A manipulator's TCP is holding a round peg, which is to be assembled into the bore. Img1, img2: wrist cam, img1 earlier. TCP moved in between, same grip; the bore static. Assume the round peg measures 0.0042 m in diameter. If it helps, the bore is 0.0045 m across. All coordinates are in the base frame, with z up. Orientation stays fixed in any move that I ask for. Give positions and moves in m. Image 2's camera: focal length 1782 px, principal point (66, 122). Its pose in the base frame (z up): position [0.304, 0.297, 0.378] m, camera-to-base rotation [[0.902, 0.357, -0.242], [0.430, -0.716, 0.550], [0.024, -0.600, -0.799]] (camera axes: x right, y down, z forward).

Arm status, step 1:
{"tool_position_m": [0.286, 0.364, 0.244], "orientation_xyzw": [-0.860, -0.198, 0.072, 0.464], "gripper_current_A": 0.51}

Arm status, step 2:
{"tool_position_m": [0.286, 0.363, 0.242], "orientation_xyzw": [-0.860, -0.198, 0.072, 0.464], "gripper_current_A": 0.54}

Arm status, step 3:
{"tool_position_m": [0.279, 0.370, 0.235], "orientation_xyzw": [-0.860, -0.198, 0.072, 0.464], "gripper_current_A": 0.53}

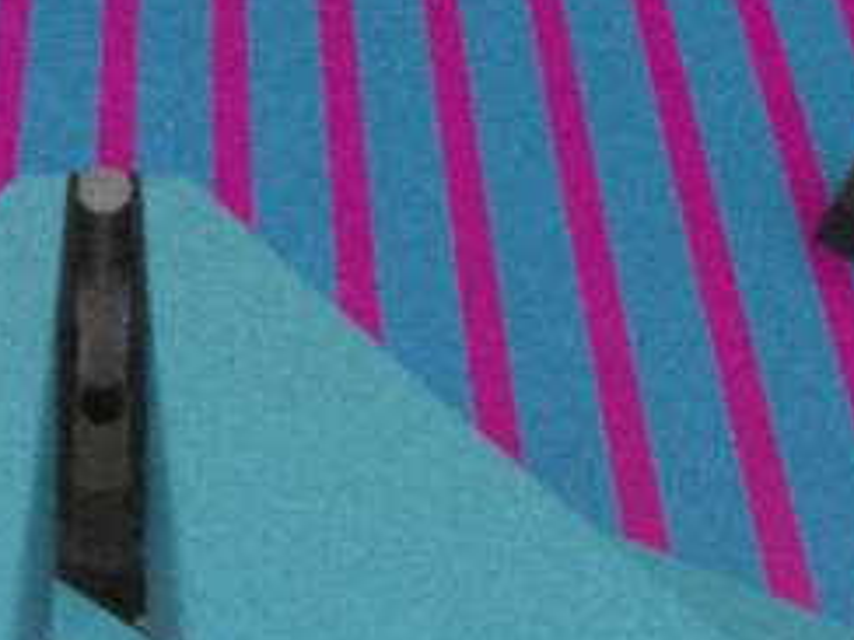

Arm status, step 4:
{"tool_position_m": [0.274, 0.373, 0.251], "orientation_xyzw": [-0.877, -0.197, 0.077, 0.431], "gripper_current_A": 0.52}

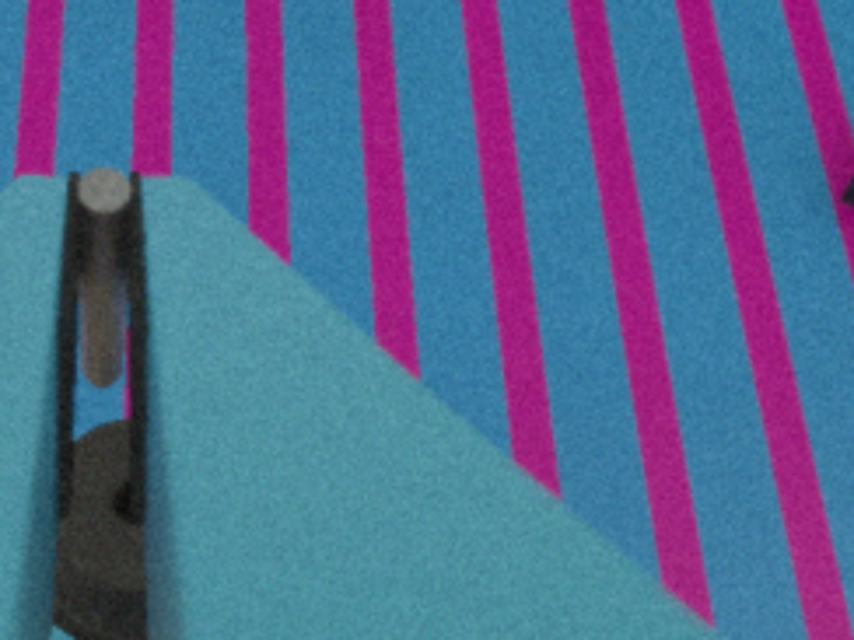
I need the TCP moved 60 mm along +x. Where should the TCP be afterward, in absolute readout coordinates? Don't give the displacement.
[0.334, 0.373, 0.251]
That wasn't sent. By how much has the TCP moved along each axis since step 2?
[-0.012, 0.010, 0.009]
